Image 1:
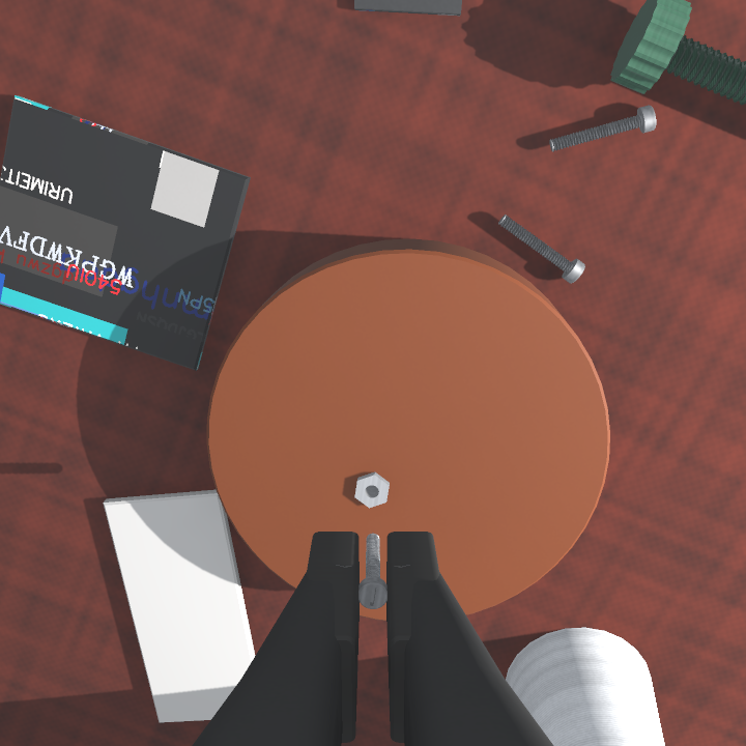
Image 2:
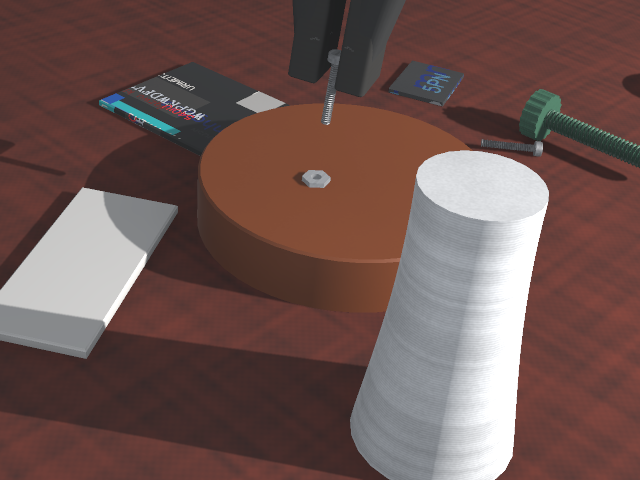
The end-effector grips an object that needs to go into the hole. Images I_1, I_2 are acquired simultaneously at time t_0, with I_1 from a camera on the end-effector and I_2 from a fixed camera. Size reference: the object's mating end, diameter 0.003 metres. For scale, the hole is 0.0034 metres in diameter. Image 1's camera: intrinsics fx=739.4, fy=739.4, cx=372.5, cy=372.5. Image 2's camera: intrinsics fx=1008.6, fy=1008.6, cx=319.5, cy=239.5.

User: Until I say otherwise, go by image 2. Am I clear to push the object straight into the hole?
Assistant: Not yet. Swing the object's tail end 4 degrees left, pivoting on its leading end. Shift the object 0.0012 m left and 0.0015 m away from the camera. Then push it straight in.
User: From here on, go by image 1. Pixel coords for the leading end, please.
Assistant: (372, 538)
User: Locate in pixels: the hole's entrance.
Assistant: (371, 491)
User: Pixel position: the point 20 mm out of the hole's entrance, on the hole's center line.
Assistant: (365, 532)
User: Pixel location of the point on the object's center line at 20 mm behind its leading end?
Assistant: (372, 587)
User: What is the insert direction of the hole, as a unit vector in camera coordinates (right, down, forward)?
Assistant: [0.07, -0.30, 0.95]
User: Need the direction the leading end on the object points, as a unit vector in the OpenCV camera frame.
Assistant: [0.00, -0.26, 0.97]
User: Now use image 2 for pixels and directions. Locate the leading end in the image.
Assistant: (325, 122)
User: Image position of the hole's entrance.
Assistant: (316, 176)
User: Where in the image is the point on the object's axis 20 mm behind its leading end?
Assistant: (336, 62)
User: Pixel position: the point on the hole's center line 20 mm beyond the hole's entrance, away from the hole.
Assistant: (321, 121)
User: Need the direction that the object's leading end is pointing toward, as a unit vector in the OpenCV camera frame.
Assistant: [-0.16, 0.82, 0.55]
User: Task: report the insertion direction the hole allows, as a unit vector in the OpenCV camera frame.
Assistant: [-0.08, 0.82, 0.57]
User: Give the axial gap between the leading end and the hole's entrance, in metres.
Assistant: 0.0205 m
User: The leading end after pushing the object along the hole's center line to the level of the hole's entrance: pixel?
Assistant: (319, 179)
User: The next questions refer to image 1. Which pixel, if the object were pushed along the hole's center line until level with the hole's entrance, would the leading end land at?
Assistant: (378, 496)
